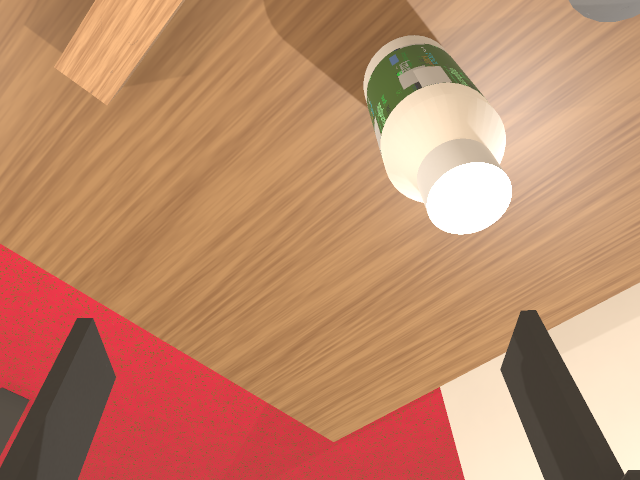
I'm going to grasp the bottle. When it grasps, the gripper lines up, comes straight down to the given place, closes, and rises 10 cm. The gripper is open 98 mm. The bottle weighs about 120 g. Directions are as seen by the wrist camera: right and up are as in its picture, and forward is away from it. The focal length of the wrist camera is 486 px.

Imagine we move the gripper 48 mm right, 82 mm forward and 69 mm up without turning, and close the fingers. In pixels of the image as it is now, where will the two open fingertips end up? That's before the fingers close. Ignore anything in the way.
[310, 134] and [548, 132]

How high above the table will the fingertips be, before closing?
66 mm

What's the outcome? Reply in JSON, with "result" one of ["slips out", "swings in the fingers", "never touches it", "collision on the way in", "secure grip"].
{"result": "secure grip"}

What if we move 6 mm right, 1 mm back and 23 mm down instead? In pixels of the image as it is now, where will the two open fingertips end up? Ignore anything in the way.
[129, 443] and [535, 433]

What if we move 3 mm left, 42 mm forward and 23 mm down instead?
[154, 388] and [451, 382]

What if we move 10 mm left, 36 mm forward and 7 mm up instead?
[124, 302] and [435, 296]
